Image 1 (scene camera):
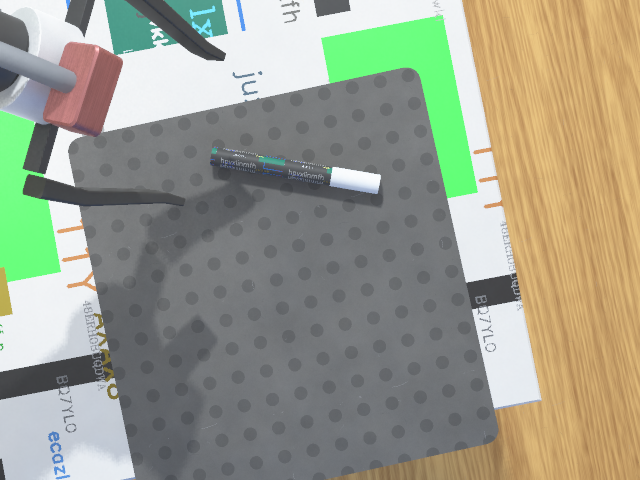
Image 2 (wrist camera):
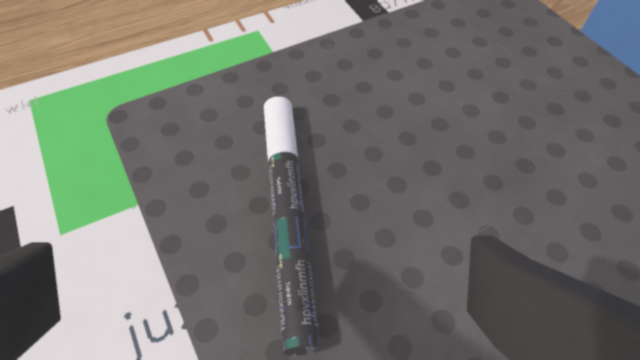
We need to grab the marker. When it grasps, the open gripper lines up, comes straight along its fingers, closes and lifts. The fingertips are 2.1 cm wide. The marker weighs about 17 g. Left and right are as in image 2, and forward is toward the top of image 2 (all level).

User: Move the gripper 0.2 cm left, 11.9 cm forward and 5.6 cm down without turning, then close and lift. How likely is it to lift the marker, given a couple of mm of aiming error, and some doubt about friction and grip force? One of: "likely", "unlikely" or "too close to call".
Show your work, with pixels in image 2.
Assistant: Open fingertips: (181, 97) and (388, 96)
Their height above the table: 4.0 cm
Way in: clear.
Between the pads: nothing. They close 2.4 cm short of it.
Answer: unlikely
